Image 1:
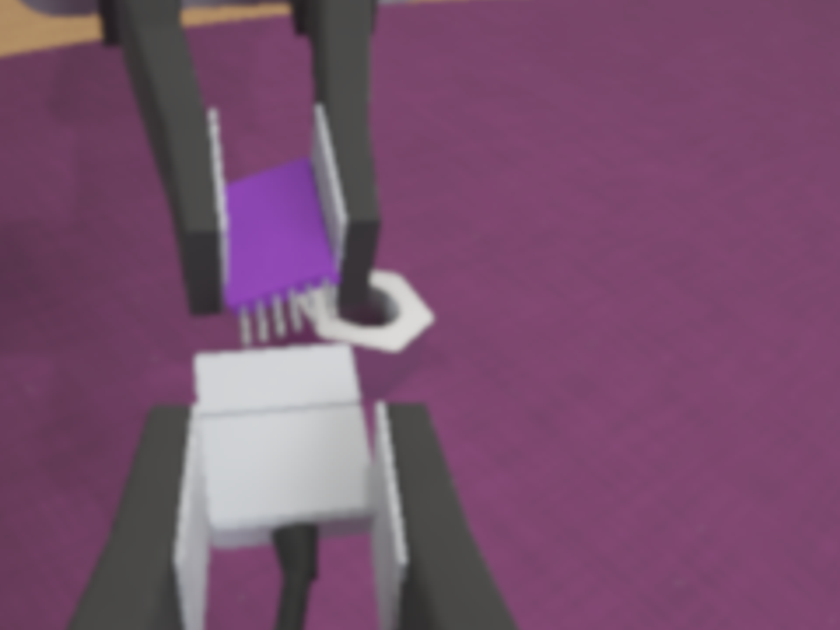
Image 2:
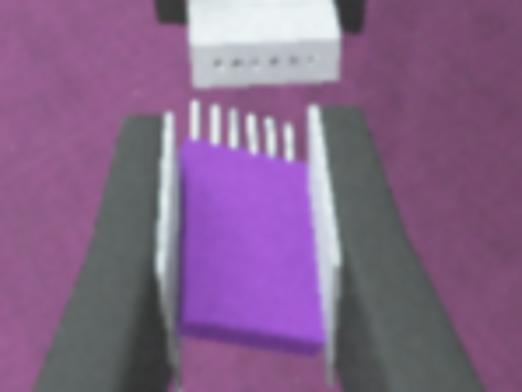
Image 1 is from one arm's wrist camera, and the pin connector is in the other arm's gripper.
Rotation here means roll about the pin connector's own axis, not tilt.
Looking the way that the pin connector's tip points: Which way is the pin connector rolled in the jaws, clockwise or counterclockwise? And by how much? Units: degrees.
clockwise, 22°
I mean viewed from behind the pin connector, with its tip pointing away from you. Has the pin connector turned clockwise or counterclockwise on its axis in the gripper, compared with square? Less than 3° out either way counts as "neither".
clockwise
